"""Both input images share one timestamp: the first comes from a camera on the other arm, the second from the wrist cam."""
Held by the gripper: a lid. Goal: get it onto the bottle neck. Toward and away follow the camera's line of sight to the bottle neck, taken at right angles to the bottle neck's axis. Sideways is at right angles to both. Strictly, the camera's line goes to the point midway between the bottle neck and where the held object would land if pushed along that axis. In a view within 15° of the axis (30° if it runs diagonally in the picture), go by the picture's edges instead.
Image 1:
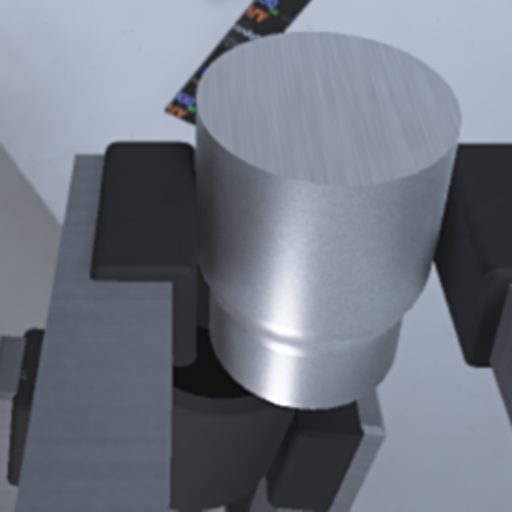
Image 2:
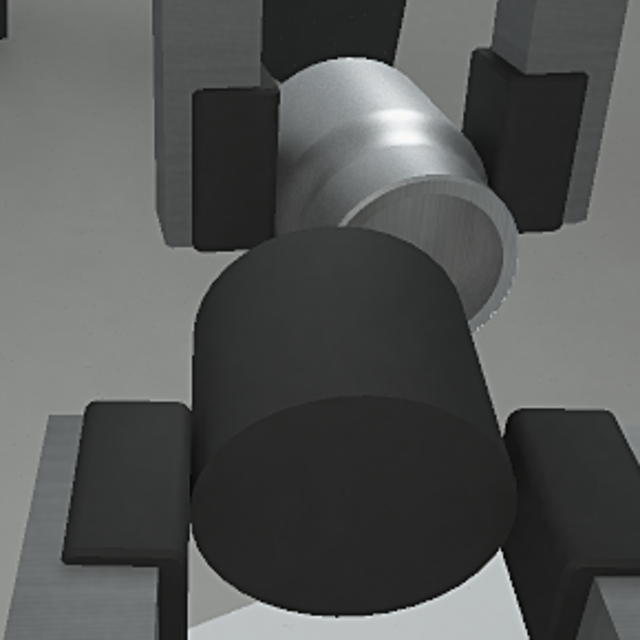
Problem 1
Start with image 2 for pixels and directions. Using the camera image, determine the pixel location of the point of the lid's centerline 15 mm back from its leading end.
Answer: [340, 433]

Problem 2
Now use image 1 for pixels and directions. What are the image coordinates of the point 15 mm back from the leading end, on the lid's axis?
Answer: [194, 372]

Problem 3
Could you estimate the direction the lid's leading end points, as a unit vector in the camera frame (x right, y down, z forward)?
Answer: [0.15, -0.75, -0.65]

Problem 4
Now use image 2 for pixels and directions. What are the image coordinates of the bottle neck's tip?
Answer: [420, 271]

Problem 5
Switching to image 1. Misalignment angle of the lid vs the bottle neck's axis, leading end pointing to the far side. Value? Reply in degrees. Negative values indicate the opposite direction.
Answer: -6

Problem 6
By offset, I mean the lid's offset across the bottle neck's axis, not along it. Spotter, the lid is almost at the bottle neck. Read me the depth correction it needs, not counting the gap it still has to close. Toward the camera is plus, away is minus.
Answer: +5 mm

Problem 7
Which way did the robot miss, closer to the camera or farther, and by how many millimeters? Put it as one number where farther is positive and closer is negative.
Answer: +5 mm

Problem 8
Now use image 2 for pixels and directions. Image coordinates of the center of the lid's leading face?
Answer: [327, 337]

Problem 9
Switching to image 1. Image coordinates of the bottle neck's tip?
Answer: [302, 331]

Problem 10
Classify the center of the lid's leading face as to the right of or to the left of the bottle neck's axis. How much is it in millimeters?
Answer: 11 mm left

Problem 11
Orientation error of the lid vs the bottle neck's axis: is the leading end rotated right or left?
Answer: right

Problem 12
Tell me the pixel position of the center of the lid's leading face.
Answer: [212, 311]

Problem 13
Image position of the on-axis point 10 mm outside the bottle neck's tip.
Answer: [296, 383]

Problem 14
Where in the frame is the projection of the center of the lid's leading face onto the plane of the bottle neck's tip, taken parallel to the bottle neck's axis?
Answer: [213, 295]

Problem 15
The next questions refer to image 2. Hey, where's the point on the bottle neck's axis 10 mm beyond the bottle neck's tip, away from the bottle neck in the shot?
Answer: [451, 317]

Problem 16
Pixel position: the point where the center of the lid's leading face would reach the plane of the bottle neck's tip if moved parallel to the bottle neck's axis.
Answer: [321, 323]
